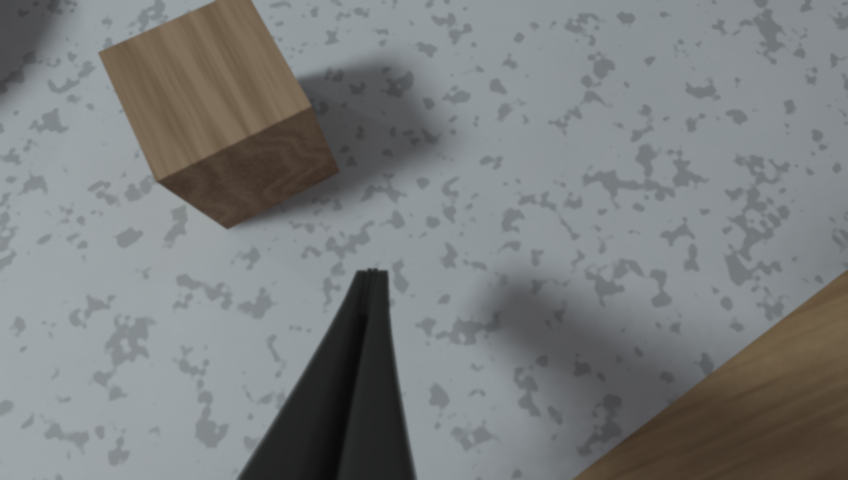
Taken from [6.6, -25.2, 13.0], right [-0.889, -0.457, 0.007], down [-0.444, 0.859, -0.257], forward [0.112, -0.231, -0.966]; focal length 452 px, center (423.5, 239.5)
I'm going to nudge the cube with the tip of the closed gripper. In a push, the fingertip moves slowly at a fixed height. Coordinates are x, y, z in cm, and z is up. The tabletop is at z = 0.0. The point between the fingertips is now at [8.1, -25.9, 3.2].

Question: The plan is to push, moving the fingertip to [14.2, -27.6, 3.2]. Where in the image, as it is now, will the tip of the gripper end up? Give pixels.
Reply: [187, 121]

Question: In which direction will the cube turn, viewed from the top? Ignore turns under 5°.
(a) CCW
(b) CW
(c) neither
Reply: b

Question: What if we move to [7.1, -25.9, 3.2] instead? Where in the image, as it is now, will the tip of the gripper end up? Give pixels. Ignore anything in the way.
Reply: [414, 321]

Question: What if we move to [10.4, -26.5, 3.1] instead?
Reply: [299, 229]
